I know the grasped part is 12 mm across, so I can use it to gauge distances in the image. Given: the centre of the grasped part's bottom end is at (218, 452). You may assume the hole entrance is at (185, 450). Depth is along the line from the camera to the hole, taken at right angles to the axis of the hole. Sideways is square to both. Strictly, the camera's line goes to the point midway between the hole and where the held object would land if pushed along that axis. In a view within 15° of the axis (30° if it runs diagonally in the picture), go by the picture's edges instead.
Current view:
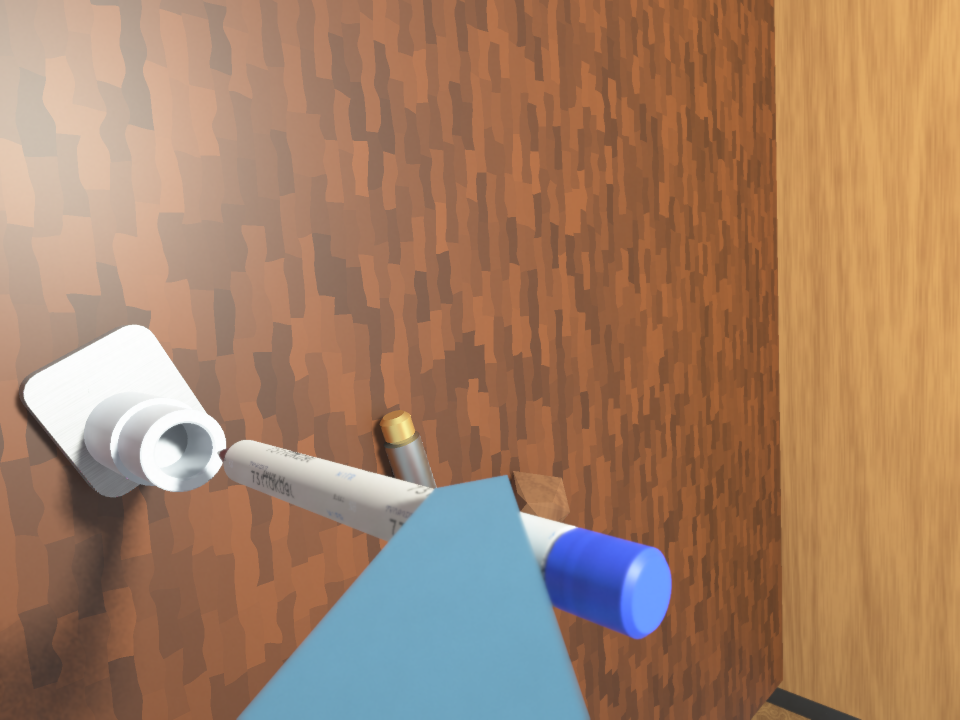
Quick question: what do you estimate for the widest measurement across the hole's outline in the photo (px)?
60
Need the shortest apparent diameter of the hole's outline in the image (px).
53
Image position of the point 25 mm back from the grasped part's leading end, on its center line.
(255, 464)
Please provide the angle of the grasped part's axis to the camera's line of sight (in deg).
24
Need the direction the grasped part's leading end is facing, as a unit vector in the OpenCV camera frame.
[-0.70, -0.03, 0.71]
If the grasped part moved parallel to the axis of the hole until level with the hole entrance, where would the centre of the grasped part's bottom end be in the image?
(204, 447)
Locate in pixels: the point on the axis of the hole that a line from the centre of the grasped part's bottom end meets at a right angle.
(199, 455)
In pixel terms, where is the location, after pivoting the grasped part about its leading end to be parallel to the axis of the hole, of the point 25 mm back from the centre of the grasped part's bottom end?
(255, 464)
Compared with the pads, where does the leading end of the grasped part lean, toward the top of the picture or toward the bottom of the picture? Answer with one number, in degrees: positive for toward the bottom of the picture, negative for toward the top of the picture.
0
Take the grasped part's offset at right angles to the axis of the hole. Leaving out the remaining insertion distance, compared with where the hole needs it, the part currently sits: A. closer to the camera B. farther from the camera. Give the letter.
B
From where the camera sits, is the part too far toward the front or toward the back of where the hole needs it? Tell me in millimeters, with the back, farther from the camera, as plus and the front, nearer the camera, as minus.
+5.0 mm
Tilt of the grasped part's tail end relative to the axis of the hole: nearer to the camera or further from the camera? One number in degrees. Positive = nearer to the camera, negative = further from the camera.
0
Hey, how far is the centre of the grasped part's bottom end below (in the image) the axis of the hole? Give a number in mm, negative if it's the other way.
-2.7
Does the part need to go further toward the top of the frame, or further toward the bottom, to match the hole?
Further toward the bottom
